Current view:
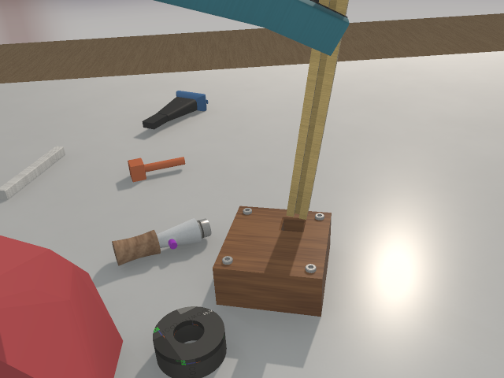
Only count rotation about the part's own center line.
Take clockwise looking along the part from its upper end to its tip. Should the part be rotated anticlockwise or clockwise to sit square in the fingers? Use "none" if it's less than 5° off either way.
Anticlockwise

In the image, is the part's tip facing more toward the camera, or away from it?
Away
